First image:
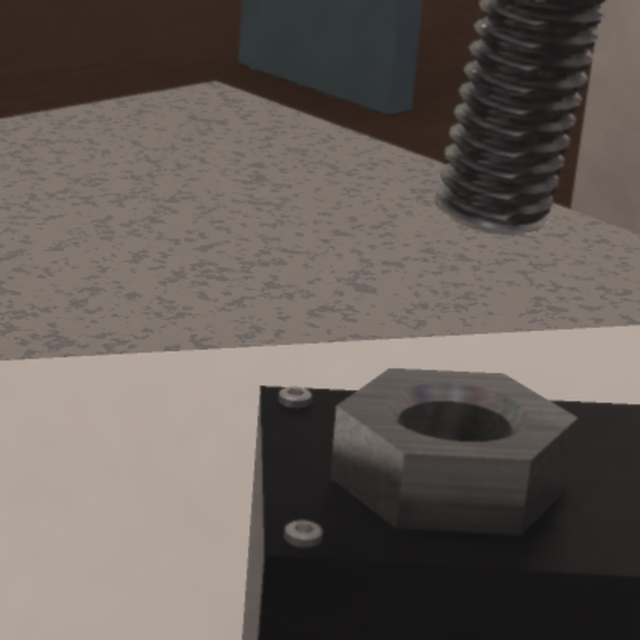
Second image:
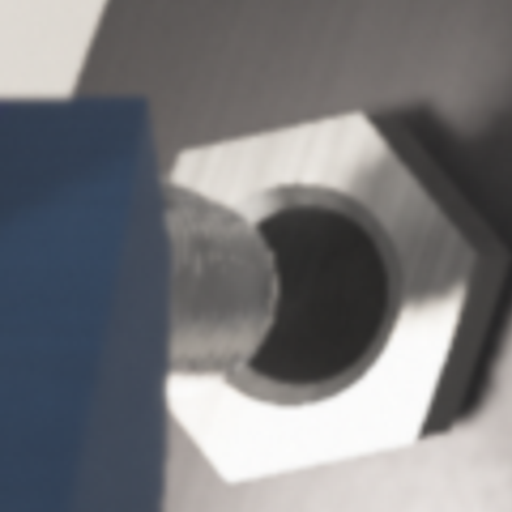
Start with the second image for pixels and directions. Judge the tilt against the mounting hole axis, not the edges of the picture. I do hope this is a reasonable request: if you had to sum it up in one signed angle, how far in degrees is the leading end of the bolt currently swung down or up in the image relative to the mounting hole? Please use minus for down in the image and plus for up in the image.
-4.4°
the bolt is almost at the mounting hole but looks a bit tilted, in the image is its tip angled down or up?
its tip is angled down.
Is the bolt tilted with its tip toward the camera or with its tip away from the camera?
It's tilted 5.9° with its tip away from the camera.
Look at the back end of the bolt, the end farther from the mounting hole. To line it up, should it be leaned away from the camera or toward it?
Away
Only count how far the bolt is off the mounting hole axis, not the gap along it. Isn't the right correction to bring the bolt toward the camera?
No
